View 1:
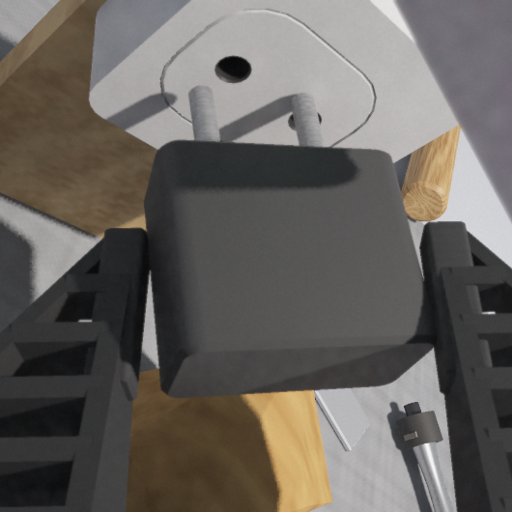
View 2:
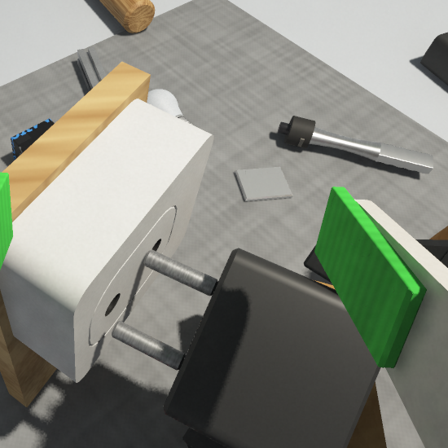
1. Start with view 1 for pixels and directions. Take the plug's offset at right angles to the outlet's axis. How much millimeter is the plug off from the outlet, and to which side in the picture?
3 mm to the left
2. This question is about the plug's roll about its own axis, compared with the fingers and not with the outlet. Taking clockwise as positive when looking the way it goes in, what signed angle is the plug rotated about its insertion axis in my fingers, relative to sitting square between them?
17°
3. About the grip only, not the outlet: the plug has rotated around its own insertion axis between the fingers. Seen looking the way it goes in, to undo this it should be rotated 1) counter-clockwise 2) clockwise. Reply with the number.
1
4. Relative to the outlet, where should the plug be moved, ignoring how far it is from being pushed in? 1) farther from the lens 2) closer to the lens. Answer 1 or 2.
1
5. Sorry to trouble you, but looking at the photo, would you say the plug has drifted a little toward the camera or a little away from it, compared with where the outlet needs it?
toward
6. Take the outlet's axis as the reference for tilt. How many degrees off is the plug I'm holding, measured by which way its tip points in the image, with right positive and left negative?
-5°
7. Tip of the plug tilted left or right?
Left
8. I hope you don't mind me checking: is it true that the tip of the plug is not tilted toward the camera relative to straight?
No
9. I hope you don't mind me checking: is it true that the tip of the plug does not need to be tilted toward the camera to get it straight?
Yes
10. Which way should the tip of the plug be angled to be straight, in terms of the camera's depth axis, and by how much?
Away from the camera, 5°
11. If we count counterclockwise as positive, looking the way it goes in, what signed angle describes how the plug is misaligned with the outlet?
31°
